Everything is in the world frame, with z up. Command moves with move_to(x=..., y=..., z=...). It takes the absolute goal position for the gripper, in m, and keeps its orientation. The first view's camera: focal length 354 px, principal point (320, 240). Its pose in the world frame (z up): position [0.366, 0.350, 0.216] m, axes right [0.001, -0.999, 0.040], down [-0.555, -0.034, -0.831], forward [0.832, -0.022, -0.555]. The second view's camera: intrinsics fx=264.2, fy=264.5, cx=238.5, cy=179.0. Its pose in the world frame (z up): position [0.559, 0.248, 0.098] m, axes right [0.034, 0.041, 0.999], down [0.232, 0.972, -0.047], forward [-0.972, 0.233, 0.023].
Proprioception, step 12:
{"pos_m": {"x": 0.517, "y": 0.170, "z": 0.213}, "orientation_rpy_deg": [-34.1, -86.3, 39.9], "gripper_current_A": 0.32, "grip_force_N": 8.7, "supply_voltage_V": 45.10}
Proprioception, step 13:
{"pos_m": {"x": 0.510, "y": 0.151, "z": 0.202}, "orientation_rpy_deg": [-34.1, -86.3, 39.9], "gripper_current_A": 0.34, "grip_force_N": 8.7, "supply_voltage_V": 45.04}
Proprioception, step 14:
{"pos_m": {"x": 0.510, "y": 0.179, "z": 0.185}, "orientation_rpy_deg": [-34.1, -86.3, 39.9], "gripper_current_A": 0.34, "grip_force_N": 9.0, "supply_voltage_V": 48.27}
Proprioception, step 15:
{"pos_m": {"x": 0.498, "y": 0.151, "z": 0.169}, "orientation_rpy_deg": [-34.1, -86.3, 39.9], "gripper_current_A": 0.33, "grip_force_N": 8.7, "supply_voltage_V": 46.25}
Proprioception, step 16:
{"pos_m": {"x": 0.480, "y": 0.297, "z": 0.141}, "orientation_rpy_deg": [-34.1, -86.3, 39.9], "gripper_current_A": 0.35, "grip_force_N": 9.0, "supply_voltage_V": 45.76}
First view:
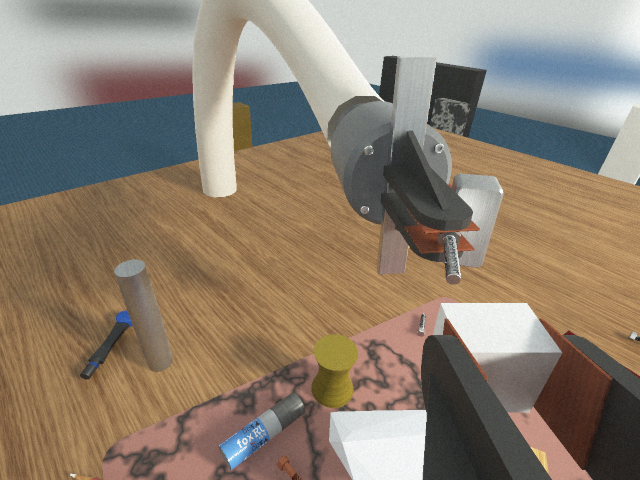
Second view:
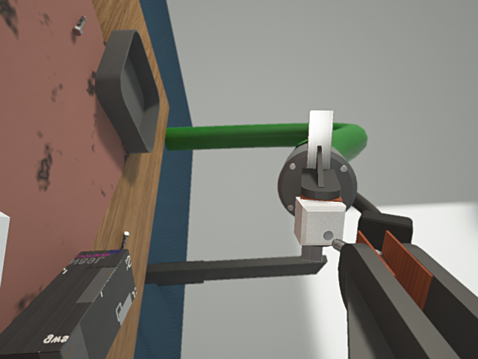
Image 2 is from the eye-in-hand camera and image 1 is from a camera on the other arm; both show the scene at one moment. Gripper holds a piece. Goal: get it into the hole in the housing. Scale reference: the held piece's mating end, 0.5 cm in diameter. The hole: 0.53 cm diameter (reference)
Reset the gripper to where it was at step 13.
move_to(x=0.510, y=0.151, z=0.202)
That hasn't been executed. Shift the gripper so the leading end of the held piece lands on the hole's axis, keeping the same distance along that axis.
move_to(x=0.480, y=0.305, z=0.146)
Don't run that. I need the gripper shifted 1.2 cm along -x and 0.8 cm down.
move_to(x=0.468, y=0.297, z=0.133)
